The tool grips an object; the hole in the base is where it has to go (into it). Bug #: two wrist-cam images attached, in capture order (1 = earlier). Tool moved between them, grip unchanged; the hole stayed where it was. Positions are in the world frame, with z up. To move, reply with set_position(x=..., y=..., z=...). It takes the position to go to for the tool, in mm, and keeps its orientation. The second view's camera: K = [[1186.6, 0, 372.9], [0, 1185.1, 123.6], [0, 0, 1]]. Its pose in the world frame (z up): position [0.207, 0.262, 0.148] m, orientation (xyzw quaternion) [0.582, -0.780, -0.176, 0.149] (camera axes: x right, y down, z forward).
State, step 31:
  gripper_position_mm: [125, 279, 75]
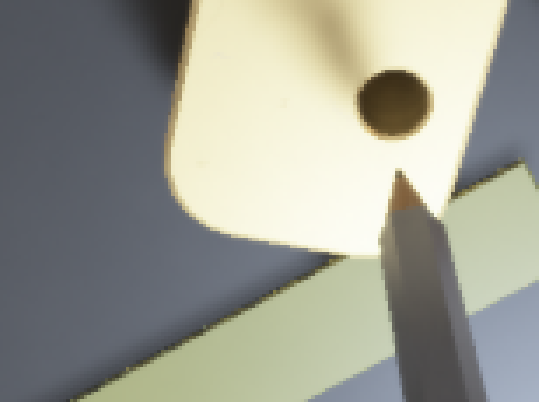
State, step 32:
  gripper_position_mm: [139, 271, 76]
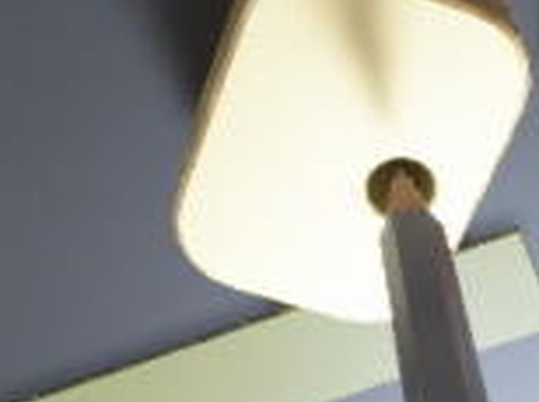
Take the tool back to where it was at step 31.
set_position(x=125, y=279, z=75)
